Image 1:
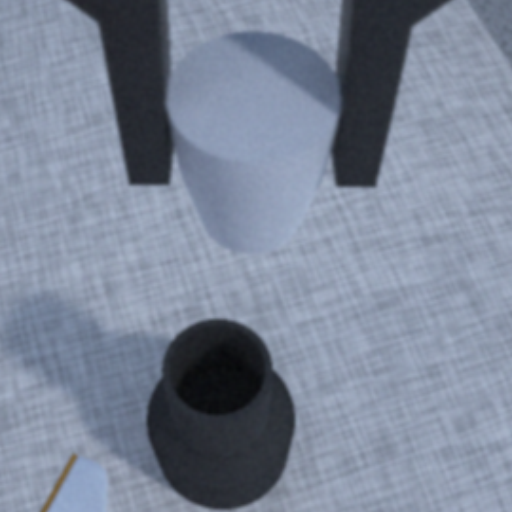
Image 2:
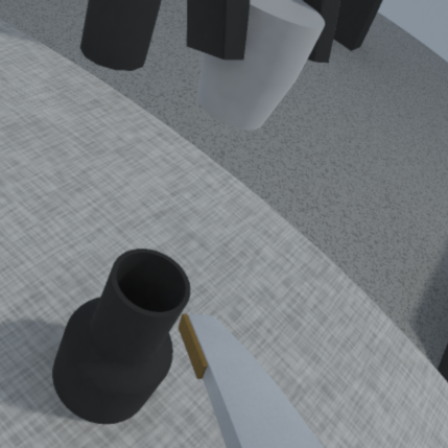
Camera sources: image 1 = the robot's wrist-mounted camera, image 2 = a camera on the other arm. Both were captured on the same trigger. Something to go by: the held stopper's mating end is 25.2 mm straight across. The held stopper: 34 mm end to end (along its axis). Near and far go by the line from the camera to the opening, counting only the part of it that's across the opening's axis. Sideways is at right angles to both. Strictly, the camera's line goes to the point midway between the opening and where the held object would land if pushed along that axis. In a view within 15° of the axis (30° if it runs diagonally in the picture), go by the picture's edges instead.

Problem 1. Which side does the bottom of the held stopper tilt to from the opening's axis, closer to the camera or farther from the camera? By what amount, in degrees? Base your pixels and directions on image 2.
0.0 degrees
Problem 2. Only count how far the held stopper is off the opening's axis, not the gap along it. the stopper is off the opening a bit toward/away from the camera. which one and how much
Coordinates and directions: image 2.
away, 10.3 mm
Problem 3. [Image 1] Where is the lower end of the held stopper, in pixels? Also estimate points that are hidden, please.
[250, 209]
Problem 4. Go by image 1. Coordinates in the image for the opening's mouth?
[217, 369]
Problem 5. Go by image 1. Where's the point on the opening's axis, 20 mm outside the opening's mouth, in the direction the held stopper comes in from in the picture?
[215, 339]
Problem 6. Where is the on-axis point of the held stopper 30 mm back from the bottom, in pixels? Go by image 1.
[253, 107]
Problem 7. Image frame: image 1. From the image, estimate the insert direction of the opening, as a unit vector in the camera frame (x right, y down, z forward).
[0.00, 0.40, 0.92]
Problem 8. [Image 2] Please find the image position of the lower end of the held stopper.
[230, 107]
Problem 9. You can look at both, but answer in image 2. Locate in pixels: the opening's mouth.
[151, 281]
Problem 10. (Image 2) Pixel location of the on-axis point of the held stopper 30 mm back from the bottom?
[269, 11]
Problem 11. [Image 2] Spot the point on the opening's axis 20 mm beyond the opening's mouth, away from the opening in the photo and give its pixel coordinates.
[169, 244]
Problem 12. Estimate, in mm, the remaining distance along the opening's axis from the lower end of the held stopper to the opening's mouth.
67.8 mm
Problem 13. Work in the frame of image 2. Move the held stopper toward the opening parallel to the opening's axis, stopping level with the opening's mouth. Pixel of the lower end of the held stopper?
[160, 261]
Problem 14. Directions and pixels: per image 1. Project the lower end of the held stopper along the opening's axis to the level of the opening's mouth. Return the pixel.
[247, 346]
